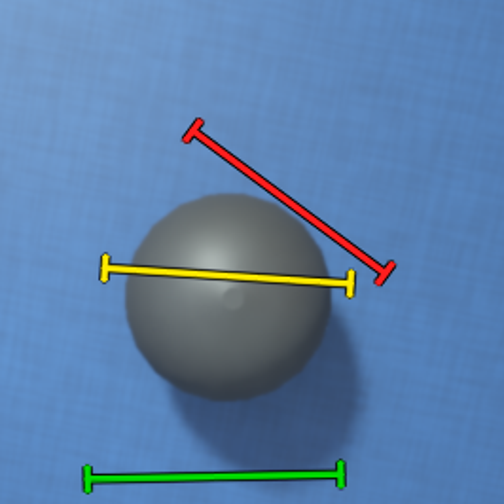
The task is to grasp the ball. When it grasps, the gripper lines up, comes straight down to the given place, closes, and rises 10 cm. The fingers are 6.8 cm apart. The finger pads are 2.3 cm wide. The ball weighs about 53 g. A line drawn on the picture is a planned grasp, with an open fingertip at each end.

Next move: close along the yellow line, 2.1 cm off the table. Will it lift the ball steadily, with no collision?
Yes.
